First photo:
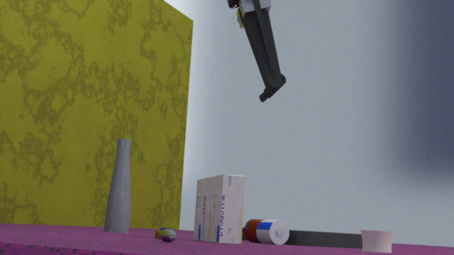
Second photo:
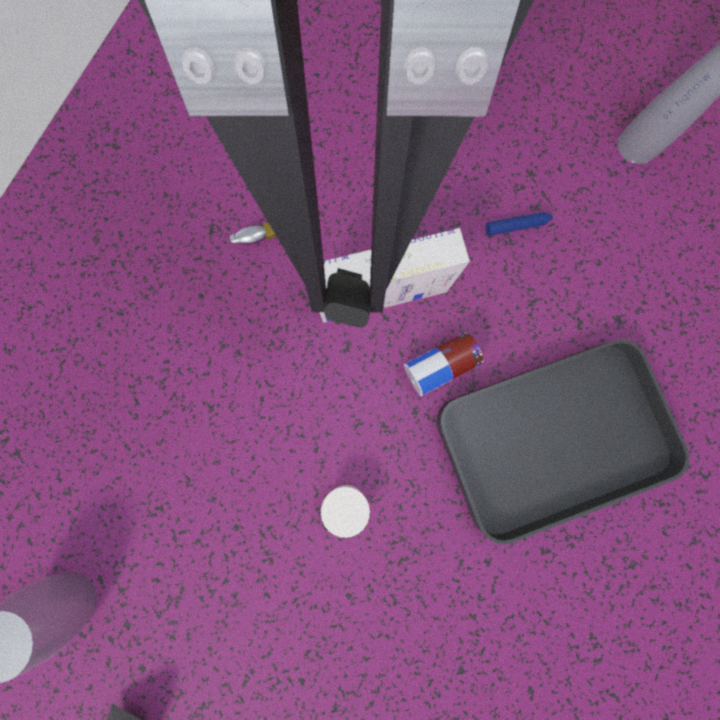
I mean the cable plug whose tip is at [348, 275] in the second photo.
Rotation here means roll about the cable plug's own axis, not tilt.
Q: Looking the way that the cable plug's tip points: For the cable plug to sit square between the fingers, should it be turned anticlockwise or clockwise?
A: anticlockwise
